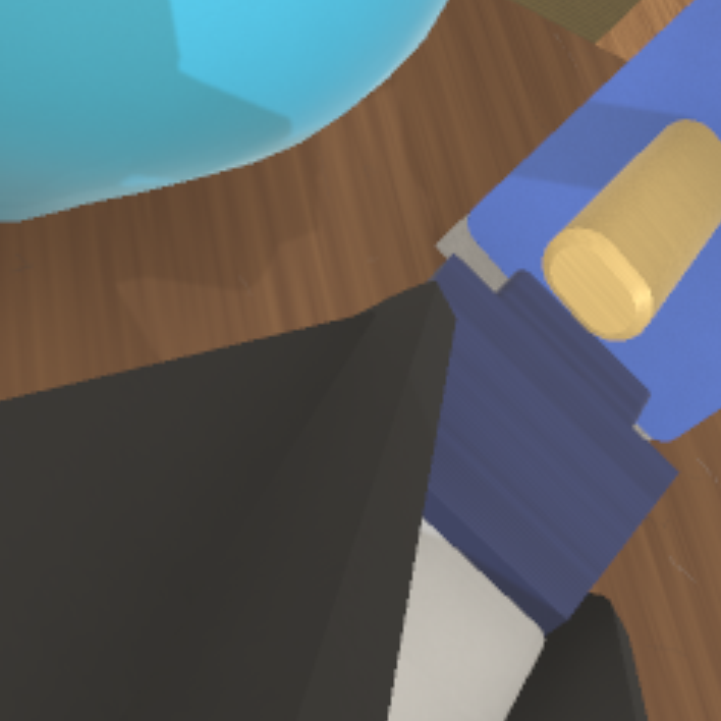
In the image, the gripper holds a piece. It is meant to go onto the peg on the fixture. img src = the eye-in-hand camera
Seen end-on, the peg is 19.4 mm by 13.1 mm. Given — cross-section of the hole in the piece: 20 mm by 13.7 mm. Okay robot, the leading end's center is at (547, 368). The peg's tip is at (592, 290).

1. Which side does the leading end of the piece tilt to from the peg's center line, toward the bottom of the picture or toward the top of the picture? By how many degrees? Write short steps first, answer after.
Leading end at (547, 368)
30 mm back along its center line: (459, 487)
If it were straight, that would be at (454, 481)
The difference has a component of 5.4 px toward the bottom of the picture
At about 7.44 px/mm, that's 5.4 / 7.44 = 0.7 mm
Its rear end leans asin(0.7 / 30) = 1° that way, so its leading end points toward the top of the picture
Final answer: up, 1 degree
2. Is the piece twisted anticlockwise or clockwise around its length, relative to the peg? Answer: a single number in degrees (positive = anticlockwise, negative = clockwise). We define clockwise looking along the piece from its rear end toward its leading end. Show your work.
Across its leading end, its midline runs from (482, 305) to (611, 430)
Matched to the peg, that would run from (486, 301) to (607, 432)
So it's rolled about 4° anticlockwise
Final answer: 4
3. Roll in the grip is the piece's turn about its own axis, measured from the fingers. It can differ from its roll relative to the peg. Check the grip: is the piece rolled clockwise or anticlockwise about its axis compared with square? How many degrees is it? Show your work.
Across its leading end, its midline runs from (482, 305) to (611, 430)
Square in the fingers, that would run from (504, 290) to (588, 442)
So it's rolled about 19° anticlockwise
Final answer: anticlockwise, 19 degrees
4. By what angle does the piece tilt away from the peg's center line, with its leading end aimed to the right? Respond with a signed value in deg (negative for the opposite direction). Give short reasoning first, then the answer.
Leading end at (547, 368)
30 mm back along its center line: (459, 487)
If it were straight, that would be at (454, 481)
The difference has a component of 5.5 px to the right
At about 8.24 px/mm, that's 5.5 / 8.24 = 0.7 mm
Its rear end leans asin(0.7 / 30) = 1° that way, so its leading end points to the left
Final answer: -1
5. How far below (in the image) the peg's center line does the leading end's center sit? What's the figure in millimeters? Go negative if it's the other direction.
1.0
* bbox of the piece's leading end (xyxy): [444, 264, 655, 463]
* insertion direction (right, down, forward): [0.36, -0.46, 0.81]
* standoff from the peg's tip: 24.3 mm
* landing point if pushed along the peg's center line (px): (604, 298)
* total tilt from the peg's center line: 2 degrees
